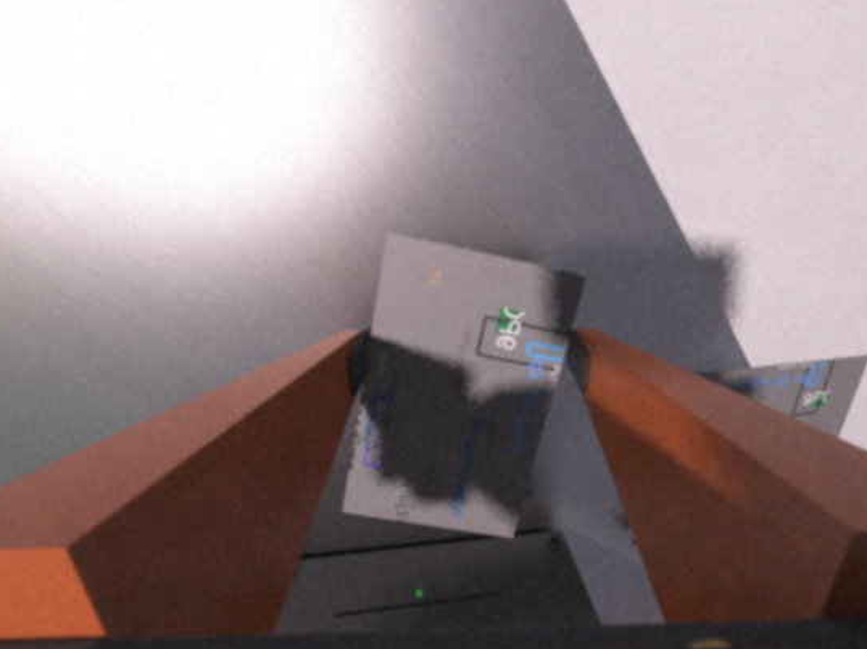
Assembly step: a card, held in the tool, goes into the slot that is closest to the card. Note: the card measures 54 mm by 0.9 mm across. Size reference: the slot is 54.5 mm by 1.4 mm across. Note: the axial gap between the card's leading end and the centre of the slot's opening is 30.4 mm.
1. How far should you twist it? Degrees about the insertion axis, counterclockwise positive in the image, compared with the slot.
+8
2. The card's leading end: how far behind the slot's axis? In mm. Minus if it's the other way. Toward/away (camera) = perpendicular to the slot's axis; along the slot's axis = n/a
4.2
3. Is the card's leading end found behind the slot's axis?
yes
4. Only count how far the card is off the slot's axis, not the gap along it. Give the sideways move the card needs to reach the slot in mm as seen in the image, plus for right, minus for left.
-3.2 mm
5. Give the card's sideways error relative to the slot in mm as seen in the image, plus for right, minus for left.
+3.2 mm
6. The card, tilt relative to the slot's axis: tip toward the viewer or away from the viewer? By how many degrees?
7 degrees toward
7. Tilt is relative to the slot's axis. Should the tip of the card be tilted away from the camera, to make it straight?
Yes
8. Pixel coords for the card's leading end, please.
(429, 524)
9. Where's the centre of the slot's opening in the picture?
(419, 603)
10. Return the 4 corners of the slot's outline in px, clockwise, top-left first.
(337, 612), (497, 591), (497, 595), (336, 617)
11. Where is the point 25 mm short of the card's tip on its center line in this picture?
(444, 455)
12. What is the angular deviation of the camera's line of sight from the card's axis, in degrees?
51
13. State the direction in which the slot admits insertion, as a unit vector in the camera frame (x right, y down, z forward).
[-0.05, 0.92, 0.39]
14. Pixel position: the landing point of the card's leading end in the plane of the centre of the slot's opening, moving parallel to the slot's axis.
(429, 591)
